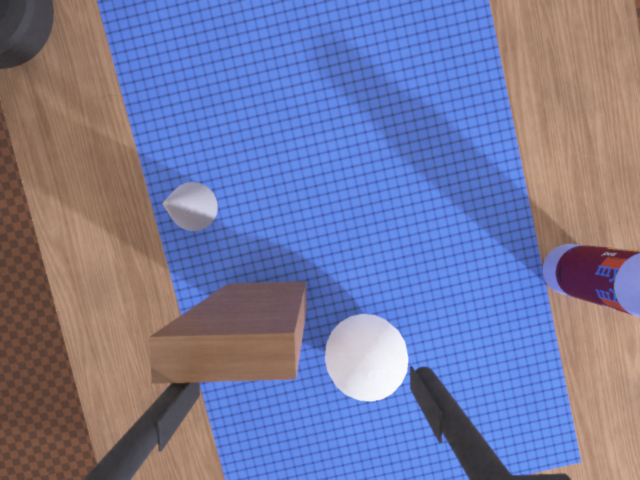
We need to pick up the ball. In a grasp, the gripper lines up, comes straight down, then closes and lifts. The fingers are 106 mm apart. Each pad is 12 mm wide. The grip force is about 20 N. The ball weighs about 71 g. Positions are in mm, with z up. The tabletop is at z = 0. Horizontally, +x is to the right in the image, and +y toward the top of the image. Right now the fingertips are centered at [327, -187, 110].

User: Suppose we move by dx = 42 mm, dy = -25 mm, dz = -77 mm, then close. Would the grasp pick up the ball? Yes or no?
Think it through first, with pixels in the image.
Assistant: Open fingertips: [294, 364] and [437, 360]
Their height above the table: 34 mm
Way in: clear.
The fingers overlap it by 27 mm from their tips.
Width at the pads: 60 mm
Once gripped, the pads press on it about 10° from head-on.
Weight: about 71 g
Center of mass: [365, 355], 4 mm horizontally from the middle of where it's gripped
The pads can hold that.
Answer: Yes

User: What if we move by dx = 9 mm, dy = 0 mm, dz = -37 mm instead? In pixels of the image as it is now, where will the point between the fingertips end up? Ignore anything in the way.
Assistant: [321, 351]

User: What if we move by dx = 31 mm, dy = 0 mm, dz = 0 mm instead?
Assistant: [366, 380]

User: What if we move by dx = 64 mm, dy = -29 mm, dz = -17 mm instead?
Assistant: [420, 416]

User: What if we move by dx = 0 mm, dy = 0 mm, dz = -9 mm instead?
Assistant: [305, 372]

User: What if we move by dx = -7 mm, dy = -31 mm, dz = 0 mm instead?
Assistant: [291, 440]

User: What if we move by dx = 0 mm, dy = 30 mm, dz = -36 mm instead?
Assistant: [307, 304]

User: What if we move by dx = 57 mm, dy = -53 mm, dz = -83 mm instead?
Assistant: [383, 395]
